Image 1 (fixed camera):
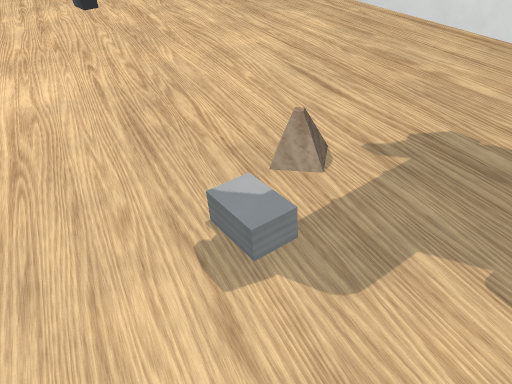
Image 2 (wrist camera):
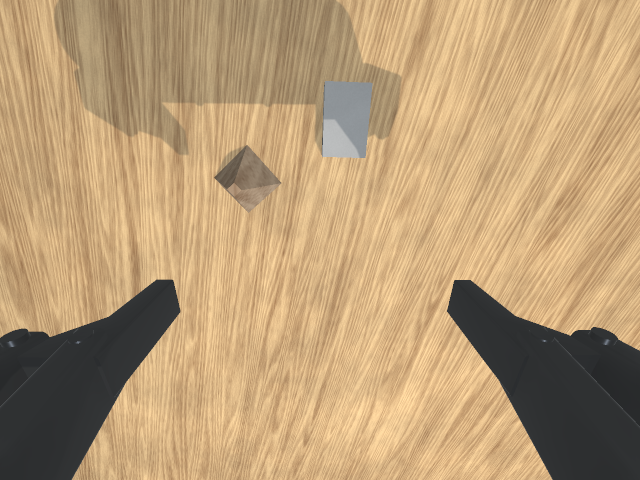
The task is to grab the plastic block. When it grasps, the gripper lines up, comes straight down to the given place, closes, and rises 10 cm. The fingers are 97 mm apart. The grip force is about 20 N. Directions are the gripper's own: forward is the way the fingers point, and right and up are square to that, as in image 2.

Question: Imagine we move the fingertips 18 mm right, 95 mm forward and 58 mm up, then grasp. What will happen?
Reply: It's held firmly, and lifts cleanly.

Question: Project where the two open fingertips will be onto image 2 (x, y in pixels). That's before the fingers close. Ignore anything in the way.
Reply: (265, 125) and (424, 127)

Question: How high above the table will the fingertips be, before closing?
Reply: 7 mm
